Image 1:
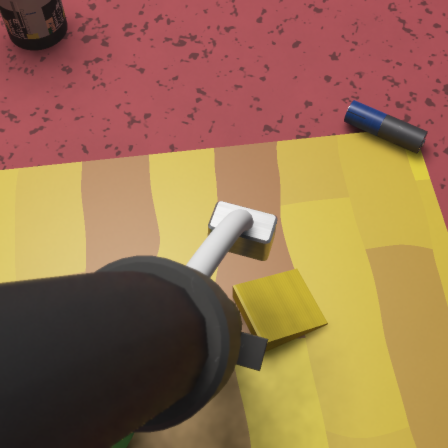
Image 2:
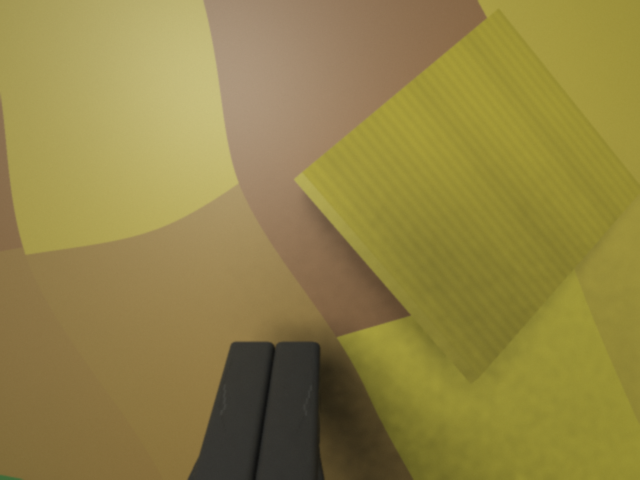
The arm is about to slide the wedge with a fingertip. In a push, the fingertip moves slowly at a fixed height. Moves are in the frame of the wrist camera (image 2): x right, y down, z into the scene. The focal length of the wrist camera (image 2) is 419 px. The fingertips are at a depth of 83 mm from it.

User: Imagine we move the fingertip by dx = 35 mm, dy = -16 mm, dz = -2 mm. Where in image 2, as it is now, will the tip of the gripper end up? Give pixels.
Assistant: (456, 282)

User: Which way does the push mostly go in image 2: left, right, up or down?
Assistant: right

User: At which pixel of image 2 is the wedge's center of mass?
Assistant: (451, 207)

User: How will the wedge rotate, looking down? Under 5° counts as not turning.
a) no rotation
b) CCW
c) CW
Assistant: b

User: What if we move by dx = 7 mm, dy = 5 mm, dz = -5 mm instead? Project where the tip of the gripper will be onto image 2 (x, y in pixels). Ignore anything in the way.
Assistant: (311, 399)
